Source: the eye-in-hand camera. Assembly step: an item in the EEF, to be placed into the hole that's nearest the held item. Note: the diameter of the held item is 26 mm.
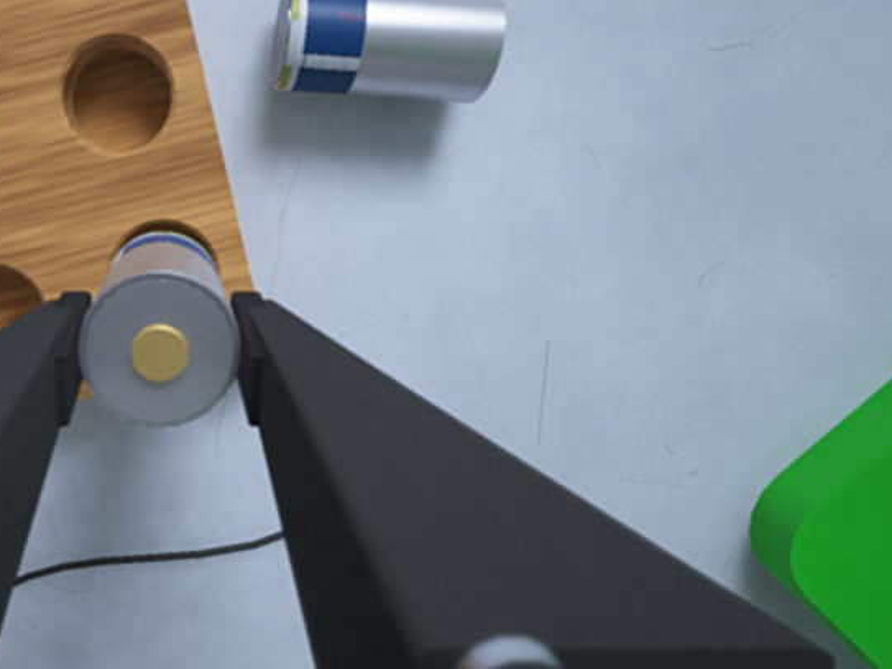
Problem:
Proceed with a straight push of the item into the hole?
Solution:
Yes. It's lined up and straight, so guide it straight in.
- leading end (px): [162, 288]
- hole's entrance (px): [163, 275]
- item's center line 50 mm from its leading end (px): [159, 352]
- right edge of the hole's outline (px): [215, 275]
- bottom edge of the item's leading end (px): [162, 342]
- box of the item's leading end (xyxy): [106, 232, 218, 341]
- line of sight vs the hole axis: 11 degrees
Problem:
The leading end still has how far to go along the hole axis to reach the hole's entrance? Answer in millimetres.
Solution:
Hard to tell from nearly end-on: probably 7 to 25 mm. A side view would settle it.
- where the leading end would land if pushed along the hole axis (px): [163, 274]
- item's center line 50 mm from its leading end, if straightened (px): [159, 351]
